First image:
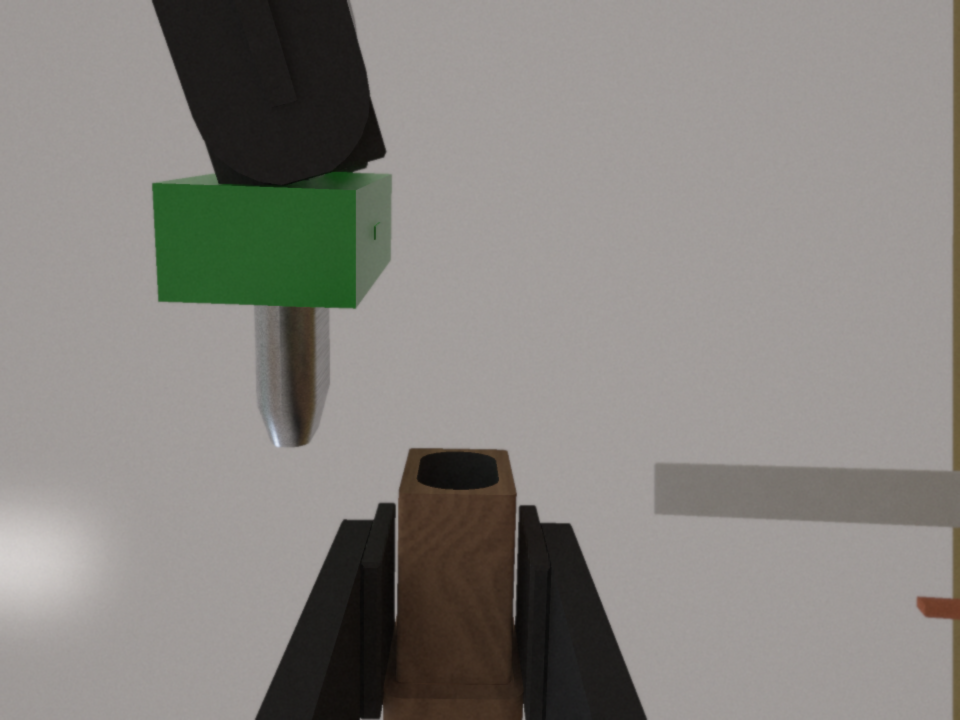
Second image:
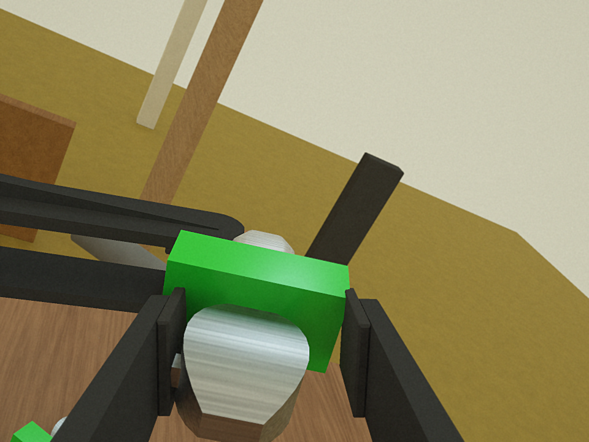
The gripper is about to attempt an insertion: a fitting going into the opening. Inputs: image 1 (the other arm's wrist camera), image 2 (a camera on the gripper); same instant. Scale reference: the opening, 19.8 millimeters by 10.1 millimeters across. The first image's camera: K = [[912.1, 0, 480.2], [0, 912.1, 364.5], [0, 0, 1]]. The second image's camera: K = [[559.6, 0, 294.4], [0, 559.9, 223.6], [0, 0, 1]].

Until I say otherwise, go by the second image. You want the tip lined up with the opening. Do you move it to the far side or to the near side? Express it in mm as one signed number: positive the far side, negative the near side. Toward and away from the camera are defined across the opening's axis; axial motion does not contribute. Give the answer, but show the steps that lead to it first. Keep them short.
The second image: tip at [264, 240], opening at [210, 297]
The first image: tip at [295, 433], opening at [458, 469]
Let g be the gap along the axis, d the offset away from the second image's camera, and s the offset to the right in the second image
s ≈ 15.1 mm
In the second image it looks -16.8 mm out along the axis: 0.6 g + 0.8 d - 0.06 s = -16.8
In the first image it looks 4.6 mm out along the axis: 0.97 g + 0.03 d + 0.24 s = 4.6
Solving: g = 1.7 mm, d = -21.1 mm
Answer: 21.1

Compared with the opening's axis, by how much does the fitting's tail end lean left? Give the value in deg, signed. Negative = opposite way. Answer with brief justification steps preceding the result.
Tip at [264, 240]
50 mm back along its center line: [242, 365]
If it were straight, that would be at [271, 368]
The difference has a component of 29.0 px left
At about 4.96 px/mm, that's 29.0 / 4.96 = 5.8 mm
Its tail end leans asin(5.8 / 50) = 7° that way, so its tip points right
Answer: 7

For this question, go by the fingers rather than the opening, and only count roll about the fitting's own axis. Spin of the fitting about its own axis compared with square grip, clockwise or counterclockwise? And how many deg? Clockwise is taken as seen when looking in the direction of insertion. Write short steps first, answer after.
Across its tip, its midline runs from [244, 236] to [285, 245]
Square in the fingers, that would run from [243, 239] to [285, 242]
So it's rolled about 10° clockwise
Answer: clockwise, 10 degrees

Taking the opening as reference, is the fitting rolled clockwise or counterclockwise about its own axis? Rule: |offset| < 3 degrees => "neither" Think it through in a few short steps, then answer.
Across its tip, its midline runs from [244, 236] to [285, 245]
Matched to the opening, that would run from [243, 236] to [285, 245]
So it's rolled about 1° clockwise
Answer: neither

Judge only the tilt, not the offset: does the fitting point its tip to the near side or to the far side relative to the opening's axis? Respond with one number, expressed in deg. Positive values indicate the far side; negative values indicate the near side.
0
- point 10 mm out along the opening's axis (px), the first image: [459, 391]
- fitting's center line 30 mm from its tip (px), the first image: [292, 217]
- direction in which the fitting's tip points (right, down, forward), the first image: [-0.04, 0.97, 0.25]
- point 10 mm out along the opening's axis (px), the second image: [207, 318]
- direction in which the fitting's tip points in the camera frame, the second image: [0.04, -0.48, 0.88]
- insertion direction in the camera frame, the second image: [-0.07, -0.49, 0.87]
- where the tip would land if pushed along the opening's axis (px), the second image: [264, 237]
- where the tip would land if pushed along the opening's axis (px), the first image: [295, 444]
